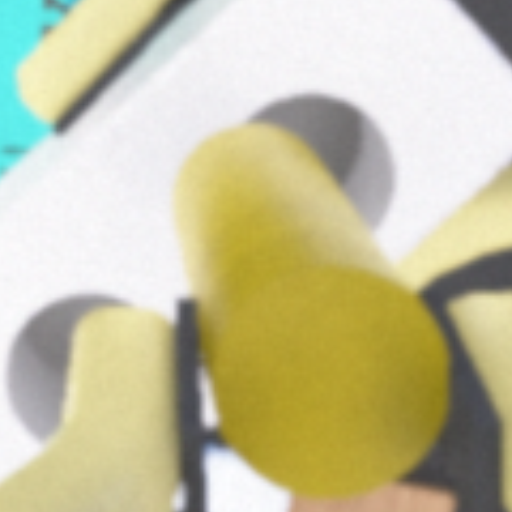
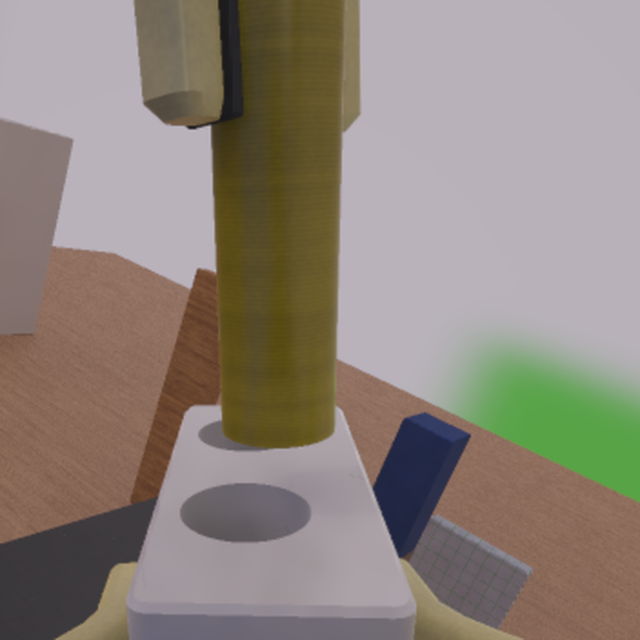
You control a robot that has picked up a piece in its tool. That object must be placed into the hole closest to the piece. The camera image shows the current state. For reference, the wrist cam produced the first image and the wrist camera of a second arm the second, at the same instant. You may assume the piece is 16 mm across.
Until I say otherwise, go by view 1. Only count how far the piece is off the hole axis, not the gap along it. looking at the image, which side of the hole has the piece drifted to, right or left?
left
